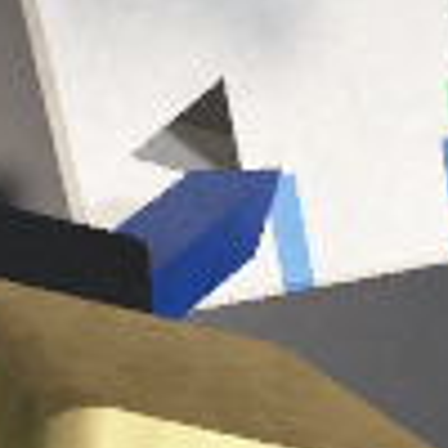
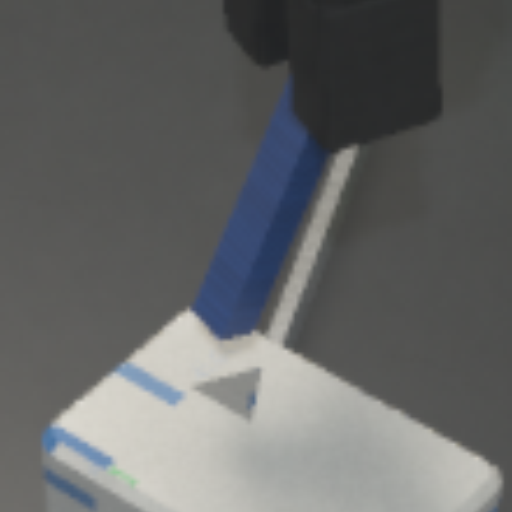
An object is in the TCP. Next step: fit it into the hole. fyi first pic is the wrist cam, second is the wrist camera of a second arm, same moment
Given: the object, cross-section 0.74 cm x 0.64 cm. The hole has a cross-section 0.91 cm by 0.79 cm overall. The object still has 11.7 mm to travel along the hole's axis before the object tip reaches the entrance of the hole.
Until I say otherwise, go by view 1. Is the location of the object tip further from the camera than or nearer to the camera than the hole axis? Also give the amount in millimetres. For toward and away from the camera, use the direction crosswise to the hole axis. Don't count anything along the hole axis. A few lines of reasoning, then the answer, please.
View 1: tip at (244, 197), hole at (199, 142)
View 2: tip at (220, 330), hole at (234, 391)
Let g be the gap along the axis, d the offset away from view 1's camera, and s the offset to the right in view 1
s ≈ 2.8 mm
In view 1 it looks 4.0 mm out along the axis: 0.36 g + 0.93 d - 0.02 s = 4.0
In view 2 it looks 6.7 mm out along the axis: 0.71 g + 0.48 d - 0.52 s = 6.7
Solving: g = 11.6 mm, d = -0.1 mm
So: Nearer, 0.1 mm

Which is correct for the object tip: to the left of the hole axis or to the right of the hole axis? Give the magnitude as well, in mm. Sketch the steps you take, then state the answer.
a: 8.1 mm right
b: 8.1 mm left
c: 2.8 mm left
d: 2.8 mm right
Tip at (244, 197), hole at (199, 142)
Gap along the axis ≈ 11.7 mm
Pushed straight in, it lands at (237, 135)
Its miss has a component of 39.1 px to the right
Scale that way ≈ 13.89 px/mm
Offset = 39.1 / 13.89 = 2.8 mm
So: d

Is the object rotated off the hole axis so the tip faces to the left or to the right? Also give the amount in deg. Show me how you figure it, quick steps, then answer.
Tip at (244, 197)
10 mm back along its center line: (170, 256)
If it were straight, that would be at (251, 255)
The difference has a component of 80.6 px to the left
At about 15.45 px/mm, that's 80.6 / 15.45 = 5.2 mm
Its tail end leans asin(5.2 / 10) = 31° that way, so its tip points to the right
So: Right, 31°

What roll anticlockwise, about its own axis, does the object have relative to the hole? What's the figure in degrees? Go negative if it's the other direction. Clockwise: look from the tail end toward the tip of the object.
-28
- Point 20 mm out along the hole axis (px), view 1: (207, 252)
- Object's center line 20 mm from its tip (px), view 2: (289, 169)
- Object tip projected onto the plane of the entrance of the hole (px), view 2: (218, 404)

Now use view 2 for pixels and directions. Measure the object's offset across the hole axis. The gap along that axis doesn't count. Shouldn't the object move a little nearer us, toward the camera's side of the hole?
No

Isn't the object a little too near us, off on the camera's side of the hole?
Yes
